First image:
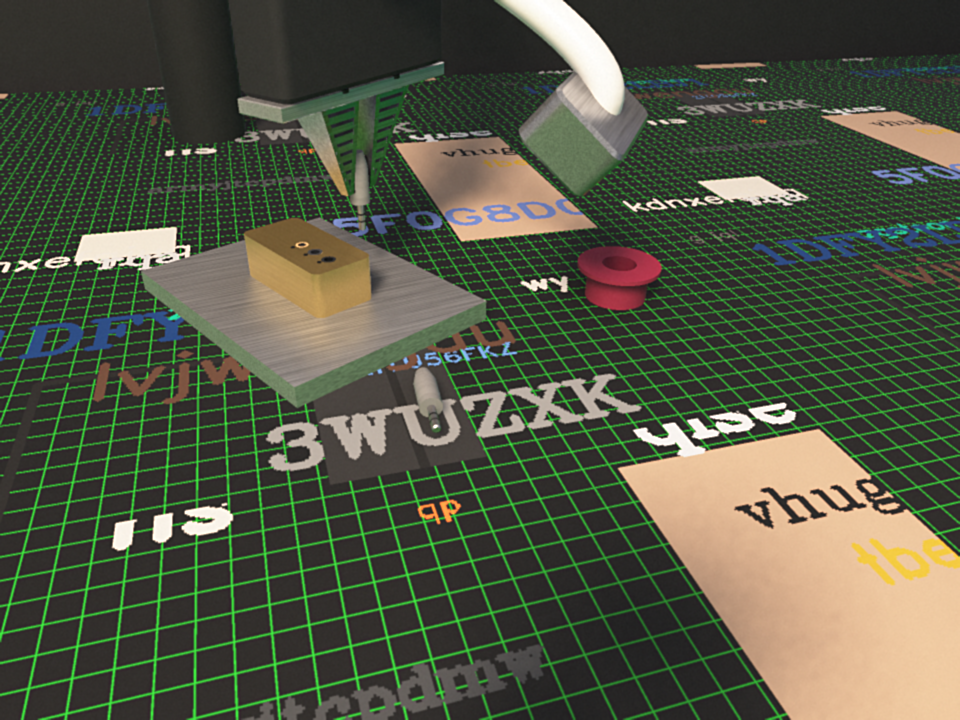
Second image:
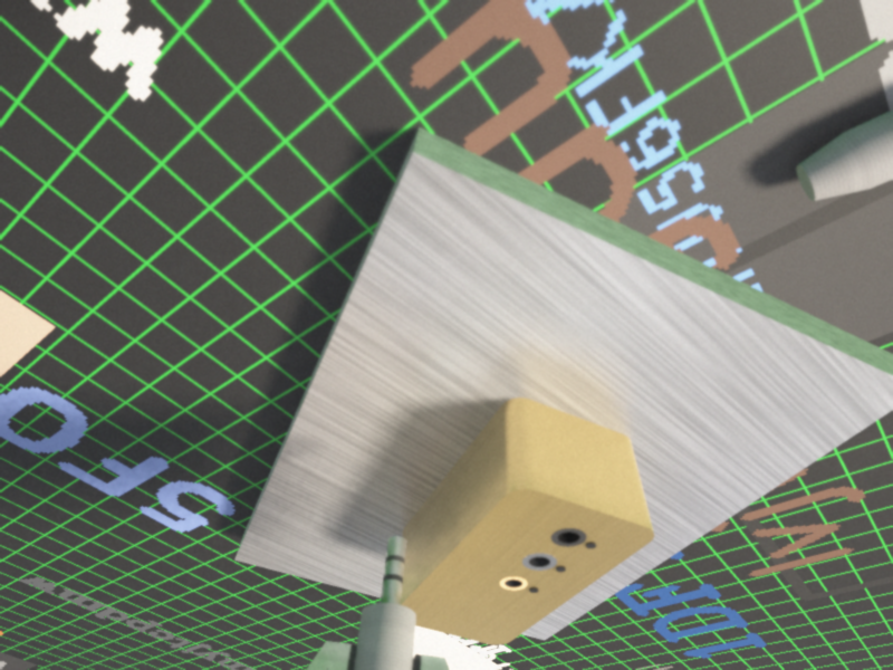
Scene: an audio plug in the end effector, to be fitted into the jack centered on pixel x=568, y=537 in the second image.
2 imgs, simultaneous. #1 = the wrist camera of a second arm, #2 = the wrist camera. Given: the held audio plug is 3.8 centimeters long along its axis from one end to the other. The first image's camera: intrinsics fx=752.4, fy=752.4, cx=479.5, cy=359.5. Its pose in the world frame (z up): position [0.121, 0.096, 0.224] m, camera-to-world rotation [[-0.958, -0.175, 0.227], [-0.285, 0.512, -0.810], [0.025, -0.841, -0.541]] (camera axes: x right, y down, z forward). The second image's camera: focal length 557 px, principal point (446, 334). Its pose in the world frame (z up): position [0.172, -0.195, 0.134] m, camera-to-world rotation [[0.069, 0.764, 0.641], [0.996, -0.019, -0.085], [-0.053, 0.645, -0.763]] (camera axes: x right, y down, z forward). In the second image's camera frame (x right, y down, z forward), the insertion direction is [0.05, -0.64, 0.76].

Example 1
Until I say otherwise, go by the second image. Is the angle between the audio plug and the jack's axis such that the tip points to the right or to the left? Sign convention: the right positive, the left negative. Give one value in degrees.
-1
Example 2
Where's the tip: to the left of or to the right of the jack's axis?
Left
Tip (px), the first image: (362, 229)
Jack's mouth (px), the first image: (328, 259)
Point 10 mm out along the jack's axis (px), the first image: (326, 238)
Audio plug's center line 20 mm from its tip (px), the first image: (359, 189)
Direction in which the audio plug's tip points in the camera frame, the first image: [-0.01, 0.84, 0.55]
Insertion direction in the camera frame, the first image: [-0.03, 0.84, 0.54]
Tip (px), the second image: (397, 538)
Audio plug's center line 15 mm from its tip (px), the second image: (388, 621)
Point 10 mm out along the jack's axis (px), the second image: (575, 590)
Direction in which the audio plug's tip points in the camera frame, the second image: [0.04, -0.65, 0.76]
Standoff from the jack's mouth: 1.9 mm
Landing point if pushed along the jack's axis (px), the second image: (398, 529)
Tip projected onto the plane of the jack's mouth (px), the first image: (362, 233)
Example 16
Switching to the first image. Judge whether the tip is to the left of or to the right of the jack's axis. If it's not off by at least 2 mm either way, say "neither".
Right
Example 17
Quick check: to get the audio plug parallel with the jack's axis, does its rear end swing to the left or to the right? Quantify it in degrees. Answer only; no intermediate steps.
1° right
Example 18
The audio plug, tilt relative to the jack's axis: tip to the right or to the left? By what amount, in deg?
1° right
